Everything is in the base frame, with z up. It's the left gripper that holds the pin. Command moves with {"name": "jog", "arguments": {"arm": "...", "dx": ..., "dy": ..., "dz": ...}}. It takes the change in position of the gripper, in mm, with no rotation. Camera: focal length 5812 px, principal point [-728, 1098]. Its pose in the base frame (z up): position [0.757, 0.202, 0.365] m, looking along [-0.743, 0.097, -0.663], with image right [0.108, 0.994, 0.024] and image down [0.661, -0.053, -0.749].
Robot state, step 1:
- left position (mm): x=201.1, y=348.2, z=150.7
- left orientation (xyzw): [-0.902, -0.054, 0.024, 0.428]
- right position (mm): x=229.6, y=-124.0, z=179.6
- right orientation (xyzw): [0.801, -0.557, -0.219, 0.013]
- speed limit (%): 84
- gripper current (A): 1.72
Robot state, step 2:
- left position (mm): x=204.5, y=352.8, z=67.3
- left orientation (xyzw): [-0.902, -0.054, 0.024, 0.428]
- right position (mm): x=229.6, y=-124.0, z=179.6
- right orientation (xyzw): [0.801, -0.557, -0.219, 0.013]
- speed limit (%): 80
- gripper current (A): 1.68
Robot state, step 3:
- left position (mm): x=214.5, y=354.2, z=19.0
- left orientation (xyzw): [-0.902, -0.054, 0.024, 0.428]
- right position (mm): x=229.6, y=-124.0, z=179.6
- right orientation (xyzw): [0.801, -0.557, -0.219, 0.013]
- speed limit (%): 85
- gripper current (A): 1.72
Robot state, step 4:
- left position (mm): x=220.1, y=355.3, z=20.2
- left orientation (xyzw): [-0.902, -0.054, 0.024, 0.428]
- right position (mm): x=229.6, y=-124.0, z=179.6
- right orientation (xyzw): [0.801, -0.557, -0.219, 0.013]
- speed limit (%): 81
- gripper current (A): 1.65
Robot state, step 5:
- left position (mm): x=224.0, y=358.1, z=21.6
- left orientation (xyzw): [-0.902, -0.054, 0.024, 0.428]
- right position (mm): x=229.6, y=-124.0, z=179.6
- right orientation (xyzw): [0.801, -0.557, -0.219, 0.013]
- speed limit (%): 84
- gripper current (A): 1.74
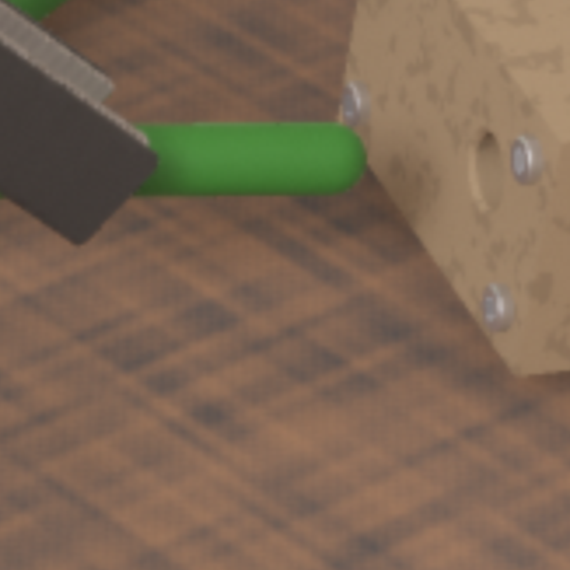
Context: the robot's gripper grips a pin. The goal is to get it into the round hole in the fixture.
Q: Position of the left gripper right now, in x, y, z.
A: x=224.0, y=358.1, z=21.6
